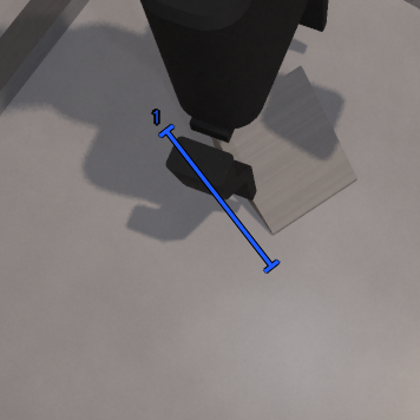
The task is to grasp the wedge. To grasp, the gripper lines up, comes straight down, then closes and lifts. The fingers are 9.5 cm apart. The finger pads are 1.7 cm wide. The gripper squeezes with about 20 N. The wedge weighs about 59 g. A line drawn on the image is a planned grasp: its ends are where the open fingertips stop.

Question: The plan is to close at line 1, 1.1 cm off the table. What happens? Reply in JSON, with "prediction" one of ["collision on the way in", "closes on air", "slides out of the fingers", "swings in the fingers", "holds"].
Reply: {"prediction": "closes on air"}
